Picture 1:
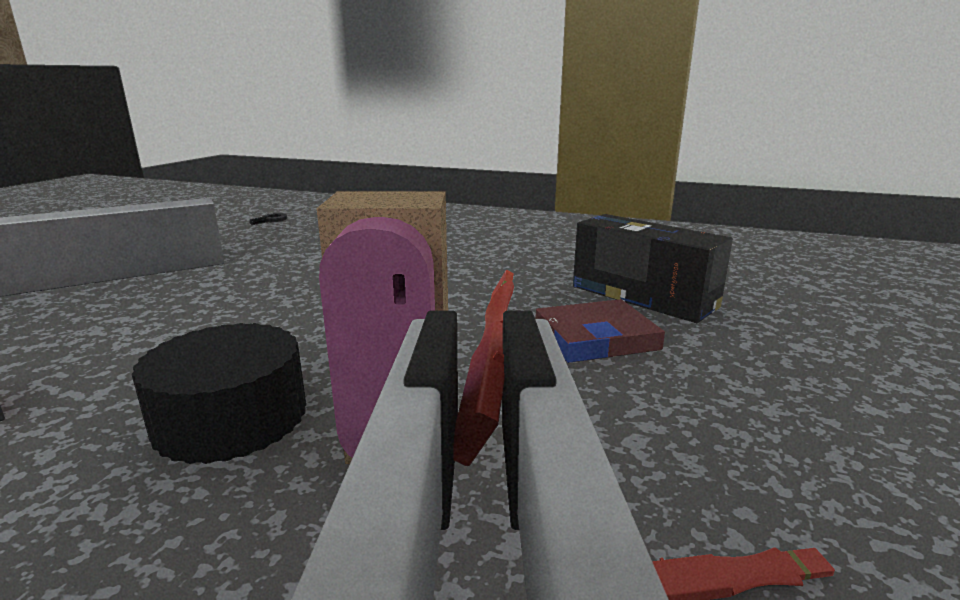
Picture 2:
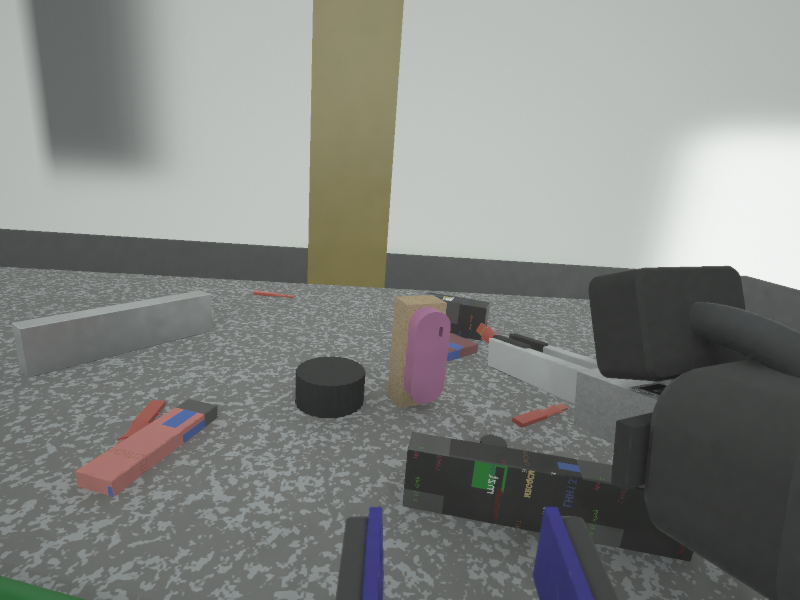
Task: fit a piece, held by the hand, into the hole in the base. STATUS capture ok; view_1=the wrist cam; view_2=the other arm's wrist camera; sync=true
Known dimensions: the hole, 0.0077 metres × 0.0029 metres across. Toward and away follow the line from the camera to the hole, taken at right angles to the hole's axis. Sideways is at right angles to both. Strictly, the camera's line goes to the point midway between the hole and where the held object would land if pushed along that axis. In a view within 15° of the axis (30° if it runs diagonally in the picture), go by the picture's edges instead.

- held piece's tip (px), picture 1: [502, 283]
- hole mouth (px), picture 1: [399, 289]
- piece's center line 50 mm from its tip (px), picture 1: [474, 431]
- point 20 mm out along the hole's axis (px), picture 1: [386, 324]
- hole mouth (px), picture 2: [440, 332]
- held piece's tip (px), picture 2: [479, 327]
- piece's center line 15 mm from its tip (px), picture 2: [490, 336]
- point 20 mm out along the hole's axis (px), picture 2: [456, 343]
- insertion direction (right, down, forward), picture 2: [-0.41, -0.28, 0.87]
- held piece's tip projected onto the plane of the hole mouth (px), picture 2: [471, 322]
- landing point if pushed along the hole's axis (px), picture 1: [501, 269]
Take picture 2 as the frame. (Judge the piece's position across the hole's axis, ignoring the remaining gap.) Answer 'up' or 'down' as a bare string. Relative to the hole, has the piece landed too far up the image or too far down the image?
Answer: up
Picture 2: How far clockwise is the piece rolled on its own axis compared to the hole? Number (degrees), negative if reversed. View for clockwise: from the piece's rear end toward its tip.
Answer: 28
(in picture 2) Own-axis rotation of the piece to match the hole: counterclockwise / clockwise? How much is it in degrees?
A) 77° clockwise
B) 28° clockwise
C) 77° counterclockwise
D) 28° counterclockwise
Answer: D
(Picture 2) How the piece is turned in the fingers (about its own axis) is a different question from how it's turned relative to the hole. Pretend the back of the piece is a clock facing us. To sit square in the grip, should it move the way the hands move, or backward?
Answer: It should move backward, 27°.
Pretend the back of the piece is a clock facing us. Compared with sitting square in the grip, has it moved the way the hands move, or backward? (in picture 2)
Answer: It has moved the way the hands move, 27°.
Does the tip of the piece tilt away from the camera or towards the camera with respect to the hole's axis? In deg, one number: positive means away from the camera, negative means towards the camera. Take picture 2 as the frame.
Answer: 4
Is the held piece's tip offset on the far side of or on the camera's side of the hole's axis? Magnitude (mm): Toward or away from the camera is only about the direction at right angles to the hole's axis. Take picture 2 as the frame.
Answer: far side, 18 mm
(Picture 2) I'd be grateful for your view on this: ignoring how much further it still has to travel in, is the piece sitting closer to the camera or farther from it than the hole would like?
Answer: farther
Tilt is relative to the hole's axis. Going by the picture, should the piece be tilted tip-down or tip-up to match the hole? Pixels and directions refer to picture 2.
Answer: tip-down
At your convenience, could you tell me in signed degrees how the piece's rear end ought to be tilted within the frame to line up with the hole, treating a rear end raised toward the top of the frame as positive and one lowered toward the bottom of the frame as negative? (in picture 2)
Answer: +7°
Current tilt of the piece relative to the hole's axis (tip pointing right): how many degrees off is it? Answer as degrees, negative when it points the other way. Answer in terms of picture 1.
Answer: 6
